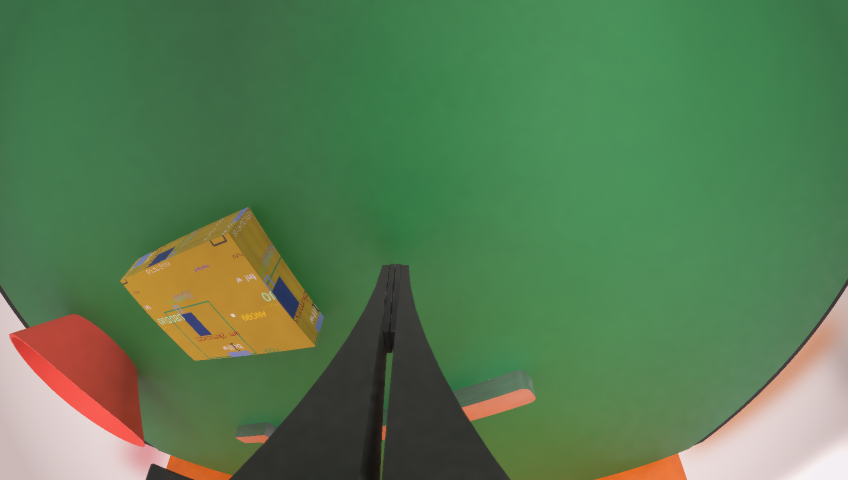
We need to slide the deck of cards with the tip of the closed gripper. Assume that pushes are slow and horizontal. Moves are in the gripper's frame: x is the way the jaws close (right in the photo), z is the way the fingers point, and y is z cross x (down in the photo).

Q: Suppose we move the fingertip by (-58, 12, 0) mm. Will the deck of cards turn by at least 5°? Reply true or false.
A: false

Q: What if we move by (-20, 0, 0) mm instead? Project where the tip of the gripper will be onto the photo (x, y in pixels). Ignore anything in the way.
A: (342, 274)

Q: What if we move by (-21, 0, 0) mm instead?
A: (338, 274)

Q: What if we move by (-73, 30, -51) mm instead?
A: (204, 418)

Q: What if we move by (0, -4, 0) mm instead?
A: (396, 266)

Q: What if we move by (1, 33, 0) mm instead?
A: (404, 332)
